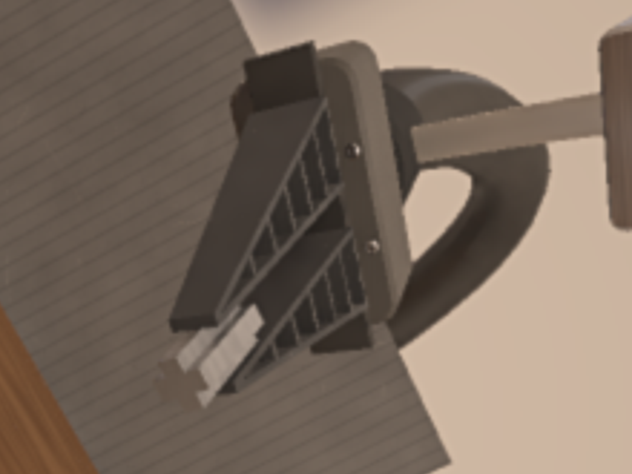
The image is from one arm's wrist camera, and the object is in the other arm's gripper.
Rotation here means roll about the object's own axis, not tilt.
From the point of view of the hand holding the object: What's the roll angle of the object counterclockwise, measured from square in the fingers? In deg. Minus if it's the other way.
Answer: -13
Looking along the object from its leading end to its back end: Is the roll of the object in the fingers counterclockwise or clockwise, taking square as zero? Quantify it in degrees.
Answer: 13 deg counterclockwise
